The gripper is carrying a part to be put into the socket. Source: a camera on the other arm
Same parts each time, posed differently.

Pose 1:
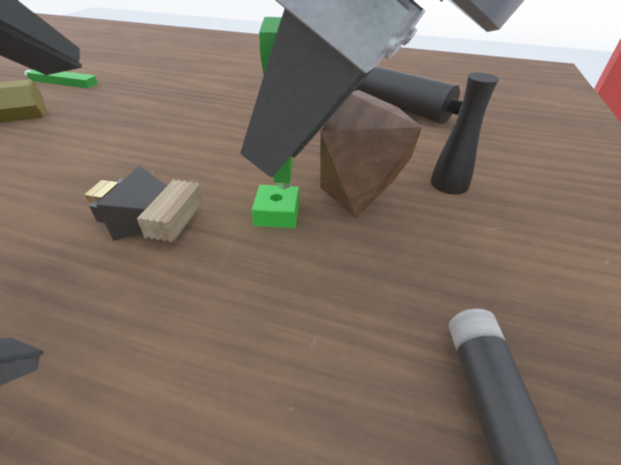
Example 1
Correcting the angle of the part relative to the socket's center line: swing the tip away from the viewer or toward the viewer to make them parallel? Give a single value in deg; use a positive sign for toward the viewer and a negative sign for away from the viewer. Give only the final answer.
10
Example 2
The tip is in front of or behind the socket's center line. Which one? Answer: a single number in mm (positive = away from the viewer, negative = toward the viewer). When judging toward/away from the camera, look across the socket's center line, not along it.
-5

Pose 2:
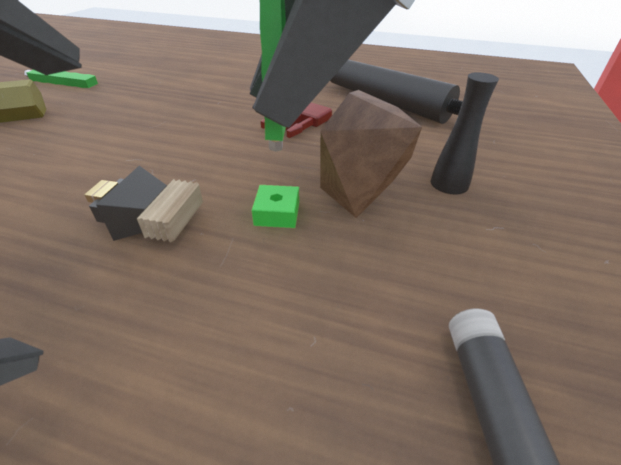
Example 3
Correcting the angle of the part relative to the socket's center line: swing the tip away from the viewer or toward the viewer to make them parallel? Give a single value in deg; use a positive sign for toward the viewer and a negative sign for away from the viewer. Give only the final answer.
3
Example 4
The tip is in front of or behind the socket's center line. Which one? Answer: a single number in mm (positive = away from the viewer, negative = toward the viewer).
-1
